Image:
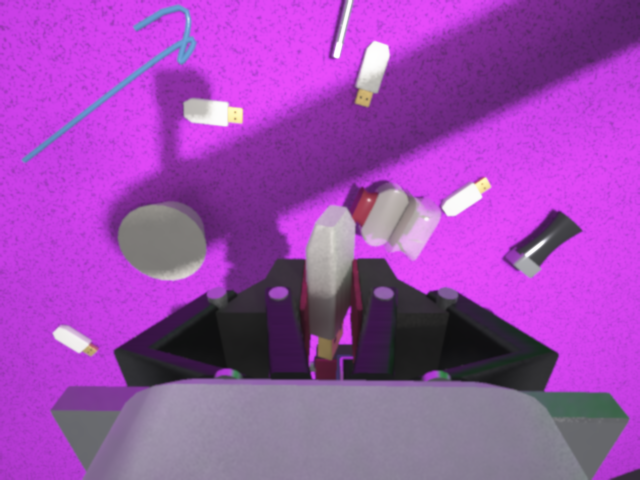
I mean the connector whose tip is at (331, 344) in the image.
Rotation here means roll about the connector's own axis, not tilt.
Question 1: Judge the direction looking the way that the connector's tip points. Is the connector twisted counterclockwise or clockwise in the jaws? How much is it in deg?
clockwise, 20°
